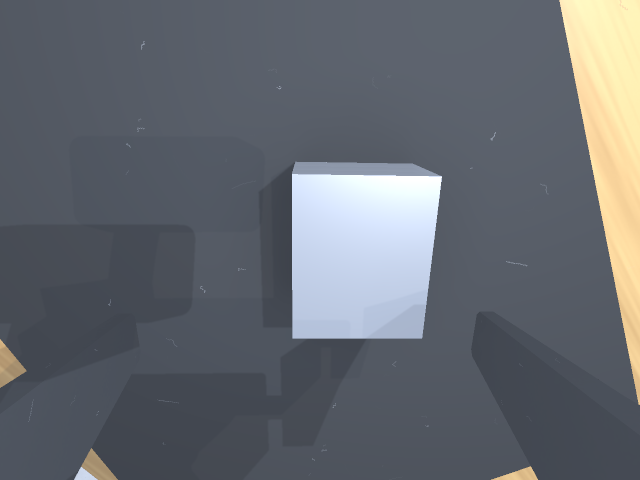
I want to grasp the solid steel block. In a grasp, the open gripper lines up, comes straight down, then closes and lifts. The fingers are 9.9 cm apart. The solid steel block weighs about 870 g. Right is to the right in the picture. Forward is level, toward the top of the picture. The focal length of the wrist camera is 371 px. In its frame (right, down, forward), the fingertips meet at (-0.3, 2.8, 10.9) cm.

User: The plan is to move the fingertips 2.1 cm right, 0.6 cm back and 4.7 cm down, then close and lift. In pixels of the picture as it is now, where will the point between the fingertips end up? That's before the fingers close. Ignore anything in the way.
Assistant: (357, 283)

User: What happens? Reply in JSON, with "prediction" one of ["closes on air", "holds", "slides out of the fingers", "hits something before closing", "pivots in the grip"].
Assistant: {"prediction": "holds"}

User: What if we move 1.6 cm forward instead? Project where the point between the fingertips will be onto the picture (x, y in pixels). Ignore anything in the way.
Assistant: (307, 283)

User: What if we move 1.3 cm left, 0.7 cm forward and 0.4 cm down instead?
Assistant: (266, 307)
